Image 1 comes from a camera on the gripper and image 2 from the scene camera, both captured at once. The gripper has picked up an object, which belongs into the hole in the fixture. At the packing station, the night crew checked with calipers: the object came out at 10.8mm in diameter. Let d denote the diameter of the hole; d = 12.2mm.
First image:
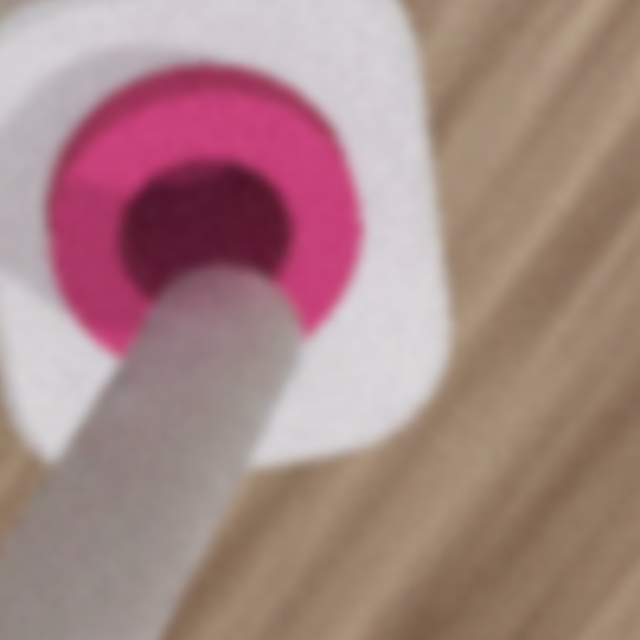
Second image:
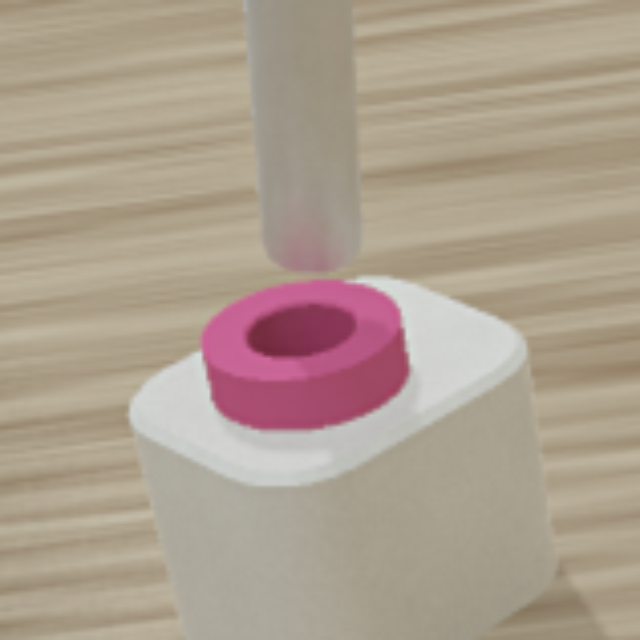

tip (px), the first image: [225, 338]
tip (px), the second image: [312, 239]
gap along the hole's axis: 8.9 mm

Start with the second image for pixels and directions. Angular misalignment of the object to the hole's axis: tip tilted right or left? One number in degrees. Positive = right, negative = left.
-5

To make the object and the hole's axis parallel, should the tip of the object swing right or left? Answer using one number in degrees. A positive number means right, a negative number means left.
5
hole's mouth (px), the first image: [204, 239]
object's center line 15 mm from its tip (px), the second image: [305, 128]
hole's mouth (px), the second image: [300, 328]
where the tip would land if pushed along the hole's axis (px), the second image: [326, 313]
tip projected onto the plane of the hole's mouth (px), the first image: [215, 287]
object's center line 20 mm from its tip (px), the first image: [159, 452]

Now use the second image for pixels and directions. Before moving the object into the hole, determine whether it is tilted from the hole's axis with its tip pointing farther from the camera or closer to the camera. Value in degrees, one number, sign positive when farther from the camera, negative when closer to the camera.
16
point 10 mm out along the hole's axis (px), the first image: [216, 295]

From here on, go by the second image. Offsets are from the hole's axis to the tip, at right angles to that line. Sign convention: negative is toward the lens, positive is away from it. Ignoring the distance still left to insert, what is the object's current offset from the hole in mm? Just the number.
2.5

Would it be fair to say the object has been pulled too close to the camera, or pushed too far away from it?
pushed
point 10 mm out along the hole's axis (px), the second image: [284, 245]
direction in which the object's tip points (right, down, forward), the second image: [-0.06, 0.56, 0.83]

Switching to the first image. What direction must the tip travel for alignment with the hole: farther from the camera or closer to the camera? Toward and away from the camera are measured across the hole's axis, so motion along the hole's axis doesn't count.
closer

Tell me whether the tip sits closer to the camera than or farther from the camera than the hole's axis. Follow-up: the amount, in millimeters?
3.9 mm farther

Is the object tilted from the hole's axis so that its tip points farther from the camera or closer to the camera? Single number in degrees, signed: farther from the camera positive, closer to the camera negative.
6

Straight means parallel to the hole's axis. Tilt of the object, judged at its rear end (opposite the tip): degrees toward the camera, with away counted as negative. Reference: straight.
6°
